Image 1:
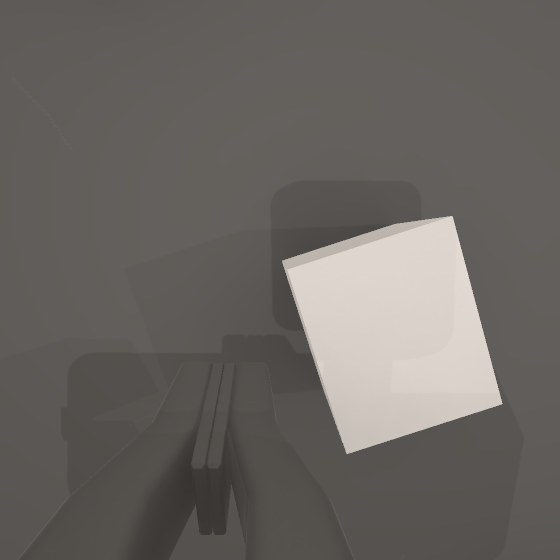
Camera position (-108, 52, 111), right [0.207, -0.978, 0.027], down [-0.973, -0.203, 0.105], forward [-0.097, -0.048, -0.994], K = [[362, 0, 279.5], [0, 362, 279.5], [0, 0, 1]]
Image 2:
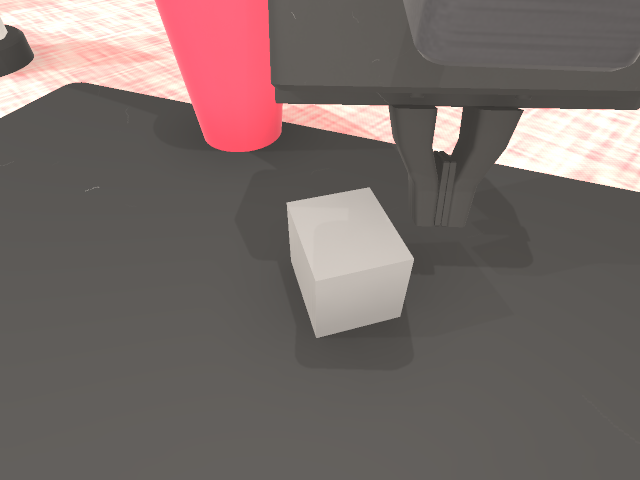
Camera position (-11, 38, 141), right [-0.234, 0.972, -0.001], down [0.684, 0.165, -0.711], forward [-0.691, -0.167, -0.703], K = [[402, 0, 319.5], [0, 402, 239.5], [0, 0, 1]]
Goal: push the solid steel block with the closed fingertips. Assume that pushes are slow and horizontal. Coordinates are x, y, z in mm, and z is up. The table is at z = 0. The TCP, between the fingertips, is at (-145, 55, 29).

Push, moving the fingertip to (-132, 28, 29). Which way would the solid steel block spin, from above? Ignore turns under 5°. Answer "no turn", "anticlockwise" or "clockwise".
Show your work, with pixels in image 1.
The push goes from (226, 394) to (352, 363).
In image 1, it goes mostly right.
The center of mass is at (374, 320). Projected to the push's height, it's at (387, 331).
The push's line passes below the center of mass.
Pushing right, below the center of mass, turns it counterclockwise.
Answer: anticlockwise
